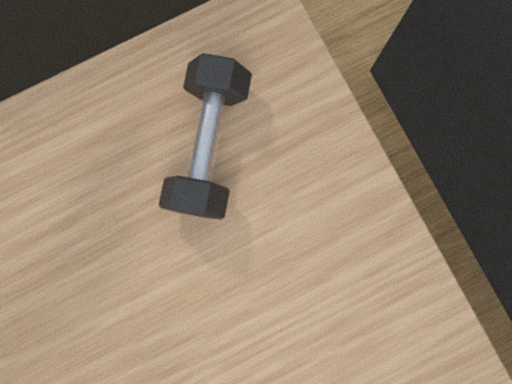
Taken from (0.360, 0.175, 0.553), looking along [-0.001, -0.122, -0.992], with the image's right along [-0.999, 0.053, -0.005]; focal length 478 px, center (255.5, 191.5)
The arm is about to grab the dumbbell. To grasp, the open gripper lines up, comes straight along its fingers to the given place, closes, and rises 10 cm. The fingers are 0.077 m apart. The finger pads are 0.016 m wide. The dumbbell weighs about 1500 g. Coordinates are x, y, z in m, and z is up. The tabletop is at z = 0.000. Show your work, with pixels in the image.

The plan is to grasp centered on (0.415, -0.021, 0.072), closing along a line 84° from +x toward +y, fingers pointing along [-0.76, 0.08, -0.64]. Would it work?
Open fingertips: (193, 101) and (198, 31)
Their height above the table: 0.072 m
Way in: clear.
Between the pads: nothing. They close 0.004 m short of it.
Answer: No.
